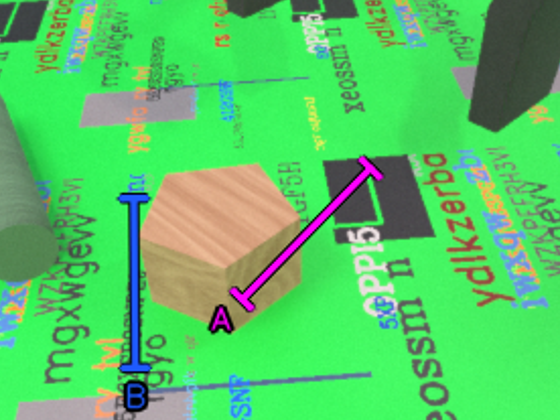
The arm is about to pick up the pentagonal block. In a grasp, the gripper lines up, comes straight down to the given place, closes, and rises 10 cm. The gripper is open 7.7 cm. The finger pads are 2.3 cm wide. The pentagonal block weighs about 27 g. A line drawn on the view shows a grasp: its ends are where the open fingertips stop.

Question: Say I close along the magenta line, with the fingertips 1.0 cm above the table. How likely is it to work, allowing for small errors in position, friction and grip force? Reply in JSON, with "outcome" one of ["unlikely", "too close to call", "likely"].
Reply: {"outcome": "unlikely"}
